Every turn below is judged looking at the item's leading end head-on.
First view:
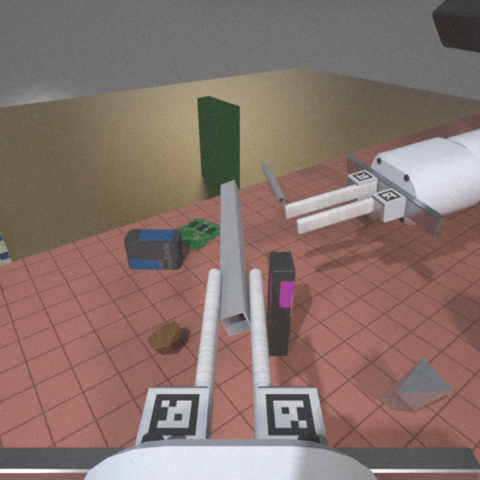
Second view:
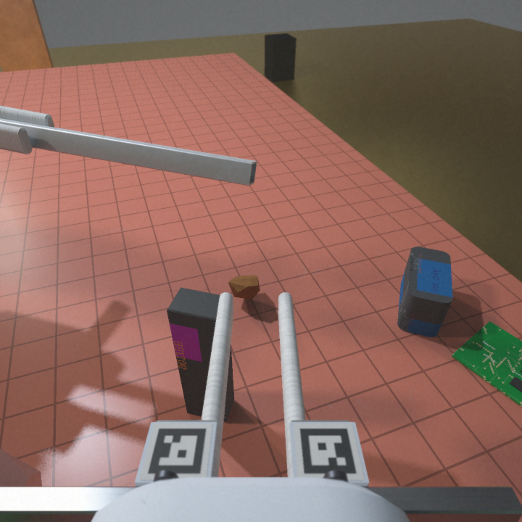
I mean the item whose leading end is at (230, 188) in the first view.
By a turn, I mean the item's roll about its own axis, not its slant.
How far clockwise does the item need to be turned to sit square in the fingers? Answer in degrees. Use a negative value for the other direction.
-21
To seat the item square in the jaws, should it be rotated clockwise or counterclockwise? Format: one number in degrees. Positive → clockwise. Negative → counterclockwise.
-21
